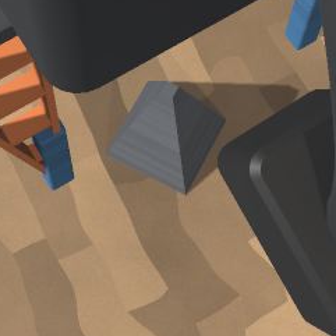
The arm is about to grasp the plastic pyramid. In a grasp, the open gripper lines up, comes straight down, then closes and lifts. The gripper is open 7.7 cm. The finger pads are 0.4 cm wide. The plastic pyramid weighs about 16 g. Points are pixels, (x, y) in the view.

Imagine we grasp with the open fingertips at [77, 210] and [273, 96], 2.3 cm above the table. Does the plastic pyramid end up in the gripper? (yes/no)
no
